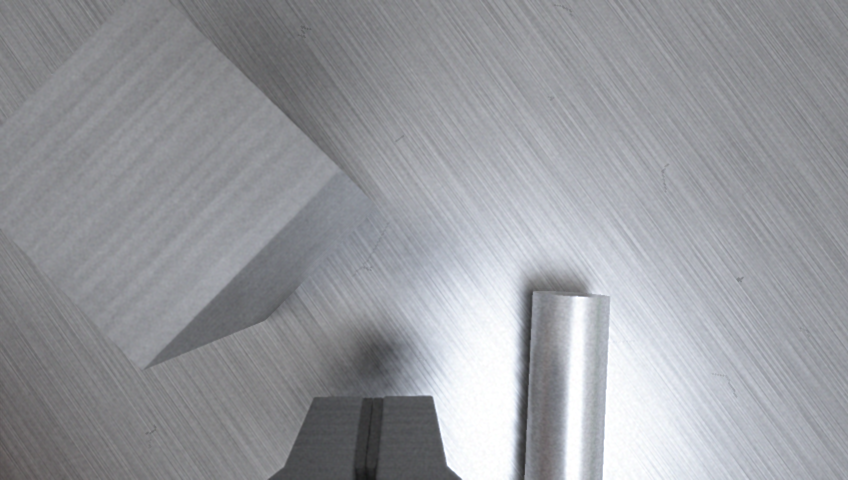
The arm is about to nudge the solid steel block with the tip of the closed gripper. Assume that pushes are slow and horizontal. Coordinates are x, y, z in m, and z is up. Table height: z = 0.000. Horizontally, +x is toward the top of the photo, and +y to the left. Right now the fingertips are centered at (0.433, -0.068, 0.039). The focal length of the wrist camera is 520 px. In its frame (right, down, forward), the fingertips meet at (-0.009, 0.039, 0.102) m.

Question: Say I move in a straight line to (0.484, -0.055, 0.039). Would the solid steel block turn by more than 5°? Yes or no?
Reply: Yes

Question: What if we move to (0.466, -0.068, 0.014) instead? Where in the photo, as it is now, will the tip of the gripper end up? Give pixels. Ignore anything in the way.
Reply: (386, 264)

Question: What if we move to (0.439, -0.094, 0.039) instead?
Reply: (509, 405)

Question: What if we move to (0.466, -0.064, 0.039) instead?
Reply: (356, 270)

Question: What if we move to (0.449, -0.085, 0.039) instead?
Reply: (464, 355)

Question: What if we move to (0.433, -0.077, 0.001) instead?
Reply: (423, 388)
